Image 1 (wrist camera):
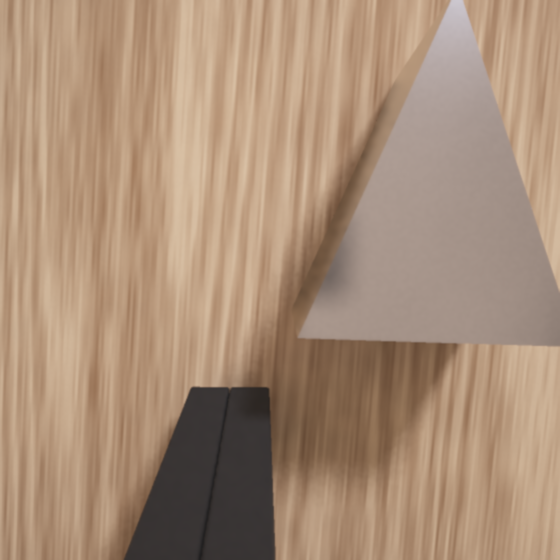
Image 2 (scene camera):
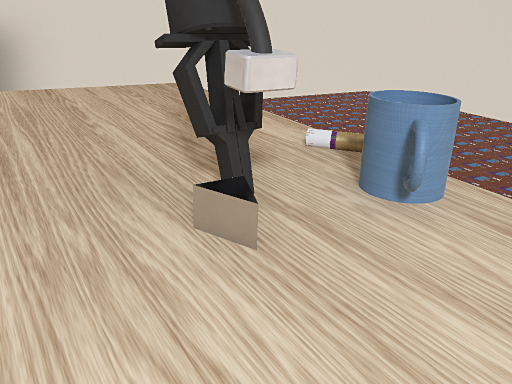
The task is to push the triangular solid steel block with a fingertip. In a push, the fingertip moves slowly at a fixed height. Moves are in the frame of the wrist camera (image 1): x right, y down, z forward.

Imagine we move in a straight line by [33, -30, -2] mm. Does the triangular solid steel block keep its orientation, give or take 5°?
Yes

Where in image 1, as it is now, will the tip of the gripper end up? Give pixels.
[387, 287]

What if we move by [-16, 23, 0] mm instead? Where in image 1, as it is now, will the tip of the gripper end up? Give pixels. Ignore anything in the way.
[155, 536]
